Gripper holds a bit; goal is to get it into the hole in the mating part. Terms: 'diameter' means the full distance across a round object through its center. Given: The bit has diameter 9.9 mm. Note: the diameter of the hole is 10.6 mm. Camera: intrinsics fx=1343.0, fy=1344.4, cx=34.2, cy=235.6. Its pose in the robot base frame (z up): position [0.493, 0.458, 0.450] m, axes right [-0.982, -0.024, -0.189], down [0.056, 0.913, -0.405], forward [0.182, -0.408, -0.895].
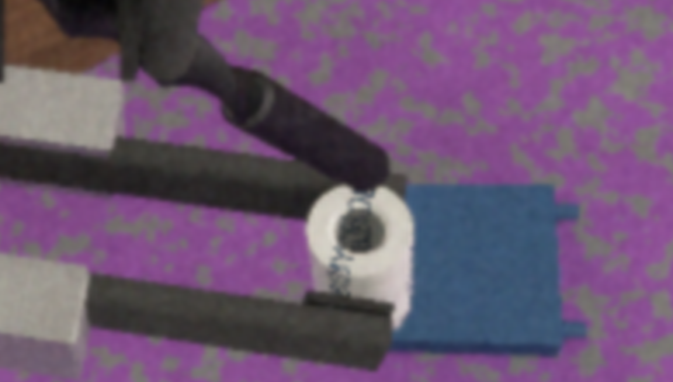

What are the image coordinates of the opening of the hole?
(359, 228)
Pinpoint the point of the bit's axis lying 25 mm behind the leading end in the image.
(311, 136)
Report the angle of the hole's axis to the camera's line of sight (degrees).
25
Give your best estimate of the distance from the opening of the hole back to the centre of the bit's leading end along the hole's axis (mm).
23.8
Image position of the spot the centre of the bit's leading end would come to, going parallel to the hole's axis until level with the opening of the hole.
(369, 222)
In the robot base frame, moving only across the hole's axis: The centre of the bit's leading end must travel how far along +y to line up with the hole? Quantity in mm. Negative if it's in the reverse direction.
1.2
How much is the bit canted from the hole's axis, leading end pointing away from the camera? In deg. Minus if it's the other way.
12
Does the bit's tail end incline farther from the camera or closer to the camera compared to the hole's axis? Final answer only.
Closer
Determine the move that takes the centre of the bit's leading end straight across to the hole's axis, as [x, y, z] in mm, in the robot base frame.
[2.1, 1.2, -0.1]
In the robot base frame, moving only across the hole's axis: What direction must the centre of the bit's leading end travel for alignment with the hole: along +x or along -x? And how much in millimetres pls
2.1 mm +x
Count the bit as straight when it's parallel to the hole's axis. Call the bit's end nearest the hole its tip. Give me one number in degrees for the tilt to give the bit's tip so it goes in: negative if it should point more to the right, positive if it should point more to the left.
+23°
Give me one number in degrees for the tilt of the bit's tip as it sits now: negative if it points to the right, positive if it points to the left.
-23°
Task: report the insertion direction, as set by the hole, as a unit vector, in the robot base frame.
[-0.04, 0.02, -1.00]
